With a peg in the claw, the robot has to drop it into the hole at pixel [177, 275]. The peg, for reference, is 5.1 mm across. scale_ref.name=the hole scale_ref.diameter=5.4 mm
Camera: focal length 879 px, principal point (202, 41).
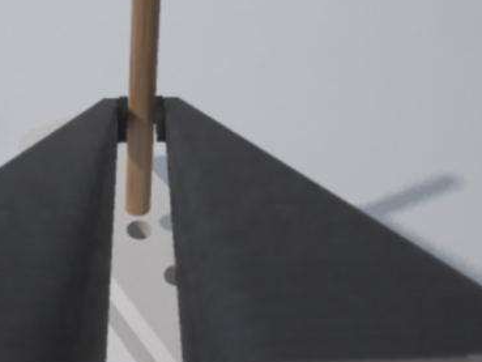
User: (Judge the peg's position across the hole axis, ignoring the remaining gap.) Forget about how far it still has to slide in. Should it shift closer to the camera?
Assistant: Yes
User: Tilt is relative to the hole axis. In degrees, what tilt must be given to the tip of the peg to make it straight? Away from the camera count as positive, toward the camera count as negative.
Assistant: +5°
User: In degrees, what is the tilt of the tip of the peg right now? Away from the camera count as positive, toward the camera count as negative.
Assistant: -5°
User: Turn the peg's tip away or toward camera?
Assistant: away
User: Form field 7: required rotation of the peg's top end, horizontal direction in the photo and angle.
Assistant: Right, 2°
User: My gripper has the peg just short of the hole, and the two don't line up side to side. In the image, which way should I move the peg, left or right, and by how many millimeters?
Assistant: Right, 9.1 mm
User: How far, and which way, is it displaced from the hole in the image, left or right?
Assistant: 9.1 mm left
